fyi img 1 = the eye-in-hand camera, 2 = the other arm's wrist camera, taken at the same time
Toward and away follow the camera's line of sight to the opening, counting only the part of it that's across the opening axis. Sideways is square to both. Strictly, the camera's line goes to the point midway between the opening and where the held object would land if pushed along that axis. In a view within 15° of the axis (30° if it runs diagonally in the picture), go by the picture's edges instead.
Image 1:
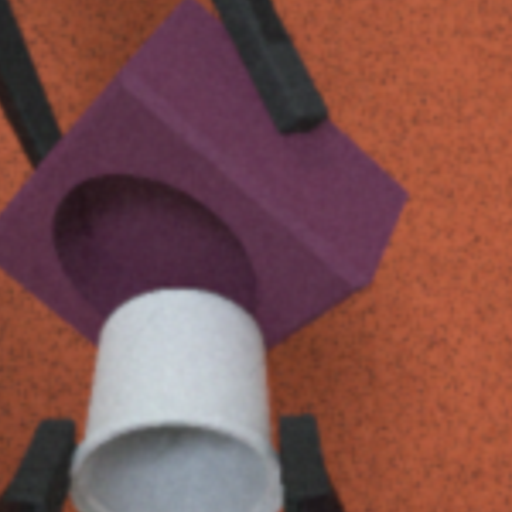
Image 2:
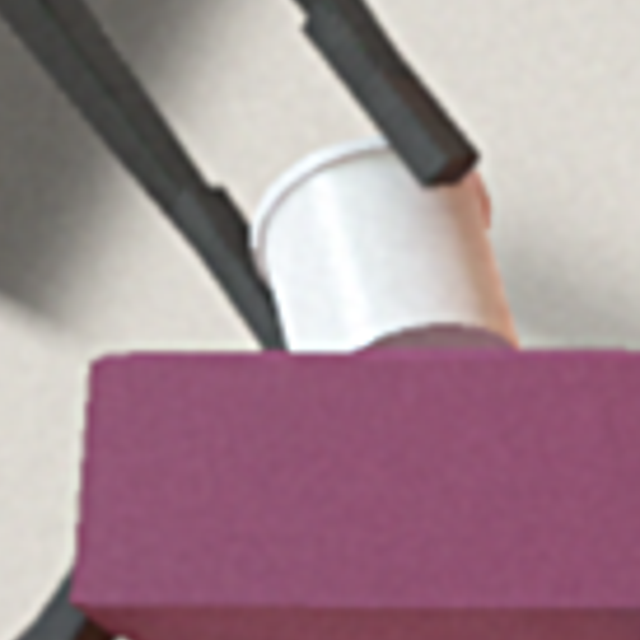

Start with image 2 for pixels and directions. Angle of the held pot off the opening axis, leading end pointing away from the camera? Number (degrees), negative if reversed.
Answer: -18

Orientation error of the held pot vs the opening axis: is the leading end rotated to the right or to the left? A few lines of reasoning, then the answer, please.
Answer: Leading end at [417, 395]
20 mm back along its center line: [385, 275]
If it were straight, that would be at [419, 247]
The difference has a component of 34.0 px to the left
At about 7.72 px/mm, that's 34.0 / 7.72 = 4.4 mm
Its back end leans asin(4.4 / 20) = 13° that way, so its leading end points to the right
=> right

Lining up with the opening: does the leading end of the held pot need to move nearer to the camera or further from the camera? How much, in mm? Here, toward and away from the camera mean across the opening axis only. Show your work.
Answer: Image 2: leading end at [417, 395], opening at [387, 423]
Image 1: leading end at [181, 350], opening at [152, 266]
Let g be the gap along the axis, d the offset away from image 2's camera, and s the offset to the right in image 2
s ≈ 3.5 mm
In image 2 it looks 3.5 mm out along the axis: 0.95 g - 0.31 d = 3.5
In image 1 it looks 11.8 mm across the axis (right is positive): 0.99 d - 0.12 s = 11.8
Solving: g = 7.7 mm, d = 12.3 mm
=> nearer, 12.3 mm
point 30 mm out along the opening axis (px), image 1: [71, 391]
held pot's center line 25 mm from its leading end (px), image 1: [177, 467]
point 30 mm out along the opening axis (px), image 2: [393, 187]
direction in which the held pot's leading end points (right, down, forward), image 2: [0.24, 0.82, -0.52]
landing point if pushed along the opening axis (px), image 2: [416, 454]
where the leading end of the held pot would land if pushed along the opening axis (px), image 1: [199, 319]
